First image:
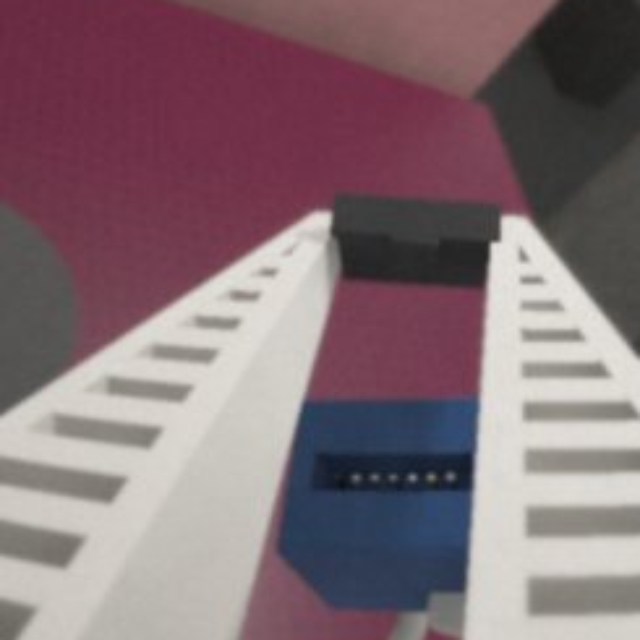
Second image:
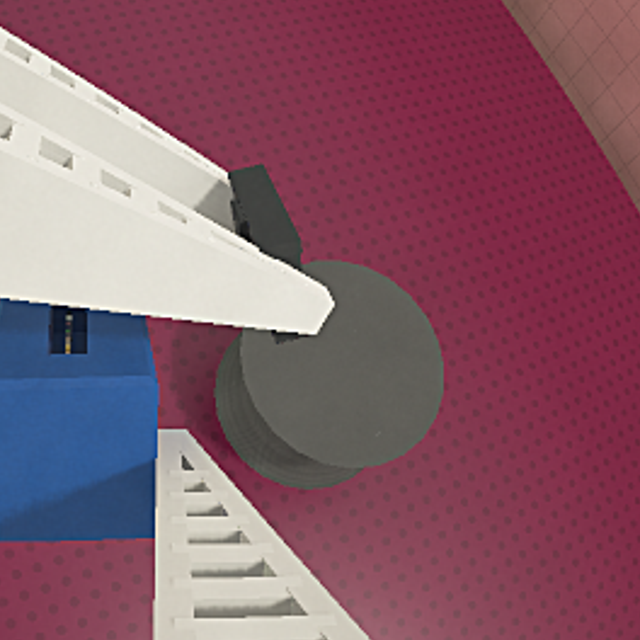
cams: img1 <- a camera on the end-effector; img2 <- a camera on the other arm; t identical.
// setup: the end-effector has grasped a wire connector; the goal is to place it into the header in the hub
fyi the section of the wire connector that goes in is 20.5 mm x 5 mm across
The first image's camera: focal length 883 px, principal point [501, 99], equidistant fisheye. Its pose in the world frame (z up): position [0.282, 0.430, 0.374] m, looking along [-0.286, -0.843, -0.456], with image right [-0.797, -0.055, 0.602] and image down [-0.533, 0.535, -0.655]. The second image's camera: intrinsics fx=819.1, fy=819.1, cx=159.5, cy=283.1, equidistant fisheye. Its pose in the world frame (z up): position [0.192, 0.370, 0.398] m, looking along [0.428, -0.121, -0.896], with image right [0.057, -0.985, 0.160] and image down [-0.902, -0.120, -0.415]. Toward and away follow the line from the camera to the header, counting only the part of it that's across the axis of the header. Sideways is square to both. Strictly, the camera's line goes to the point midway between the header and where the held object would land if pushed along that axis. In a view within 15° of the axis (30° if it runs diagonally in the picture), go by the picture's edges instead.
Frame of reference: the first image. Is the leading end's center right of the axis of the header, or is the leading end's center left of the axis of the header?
Right
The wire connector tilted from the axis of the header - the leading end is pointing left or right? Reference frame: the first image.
Left
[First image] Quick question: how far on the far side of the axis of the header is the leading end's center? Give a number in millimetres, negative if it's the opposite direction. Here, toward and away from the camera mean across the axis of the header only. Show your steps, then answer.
The first image: leading end at [414, 269], header at [390, 472]
The second image: leading end at [276, 298], header at [68, 322]
Let g be the gap along the axis, d the offset away from the first image's camera, and s the offset to the right in the first image
s ≈ 13.0 mm
In the first image it looks 24.7 mm out along the axis: 0.48 g + 0.87 d - 0.1 s = 24.7
In the second image it looks 2.3 mm out along the axis: 0.91 g + 0.15 d - 0.39 s = 2.3
Solving: g = 3.5 mm, d = 28.0 mm
=> 28.0
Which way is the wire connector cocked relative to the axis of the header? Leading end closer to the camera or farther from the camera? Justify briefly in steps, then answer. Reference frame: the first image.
Leading end at [414, 269]
10 mm back along its center line: [415, 239]
If it were straight, that would be at [401, 224]
The difference has a component of 16.4 px closer to the camera
At about 5.4 px/mm, that's 16.4 / 5.4 = 3.0 mm
Its tail end leans asin(3.0 / 10) = 17° that way, so its leading end points farther from the camera
=> Farther
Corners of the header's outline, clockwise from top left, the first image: [315, 453], [473, 452], [471, 491], [309, 490]
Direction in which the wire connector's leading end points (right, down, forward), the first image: [-0.10, 0.58, 0.81]
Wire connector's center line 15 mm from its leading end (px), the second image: [263, 213]
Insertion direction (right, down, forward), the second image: [-0.01, 0.93, 0.37]
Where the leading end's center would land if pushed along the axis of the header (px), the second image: [275, 320]
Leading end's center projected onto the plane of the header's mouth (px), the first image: [419, 284]
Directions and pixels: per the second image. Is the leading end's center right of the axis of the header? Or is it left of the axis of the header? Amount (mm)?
Right, 30.8 mm
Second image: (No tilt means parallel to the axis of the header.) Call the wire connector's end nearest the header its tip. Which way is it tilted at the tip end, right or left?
right
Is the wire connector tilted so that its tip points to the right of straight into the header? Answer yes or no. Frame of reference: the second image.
yes
